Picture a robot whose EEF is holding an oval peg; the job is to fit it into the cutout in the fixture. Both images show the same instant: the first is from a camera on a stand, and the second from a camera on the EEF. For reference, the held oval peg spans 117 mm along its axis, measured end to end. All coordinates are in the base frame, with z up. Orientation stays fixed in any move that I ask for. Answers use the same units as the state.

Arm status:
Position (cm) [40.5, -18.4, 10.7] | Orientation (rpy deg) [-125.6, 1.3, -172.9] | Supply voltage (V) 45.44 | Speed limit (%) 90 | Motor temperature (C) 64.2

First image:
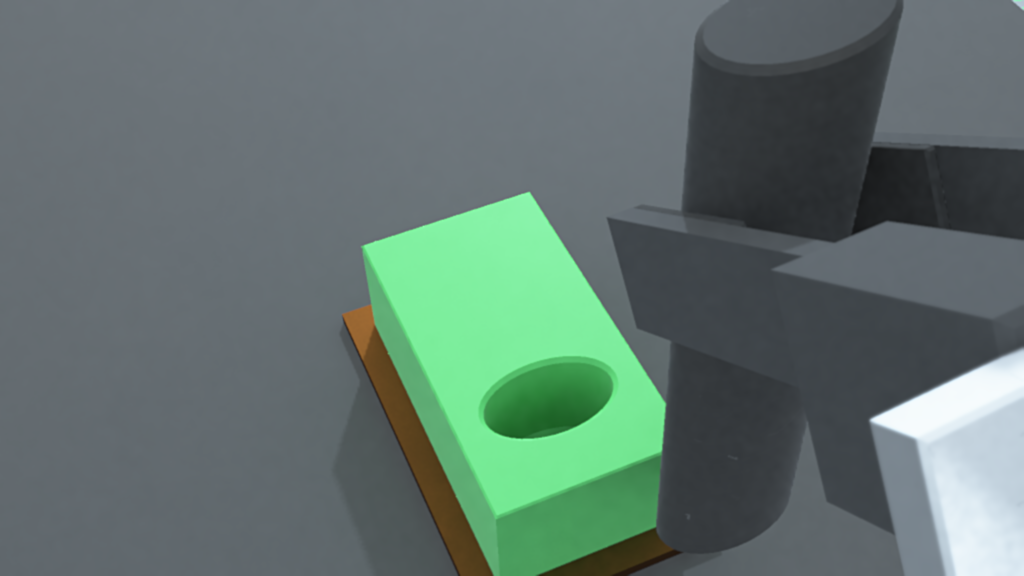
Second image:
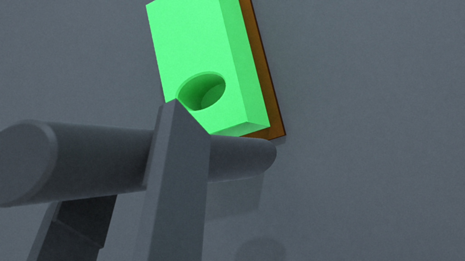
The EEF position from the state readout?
[40.5, -18.4, 10.7]
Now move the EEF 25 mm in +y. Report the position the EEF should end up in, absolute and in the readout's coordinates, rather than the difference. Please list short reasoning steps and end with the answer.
Now at [40.5, -18.4, 10.7]
Move by [0.0, 2.5, 0.0]
x: 40.5 + 0.0 = 40.5
y: -18.4 + 2.5 = -15.9
z: 10.7 + 0.0 = 10.7
=> [40.5, -15.9, 10.7]
